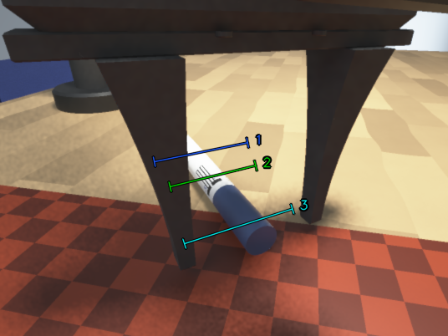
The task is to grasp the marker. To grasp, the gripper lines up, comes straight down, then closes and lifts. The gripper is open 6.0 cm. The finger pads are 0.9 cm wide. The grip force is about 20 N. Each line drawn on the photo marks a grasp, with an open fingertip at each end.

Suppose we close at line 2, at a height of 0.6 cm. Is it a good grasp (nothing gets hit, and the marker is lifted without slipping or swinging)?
Yes
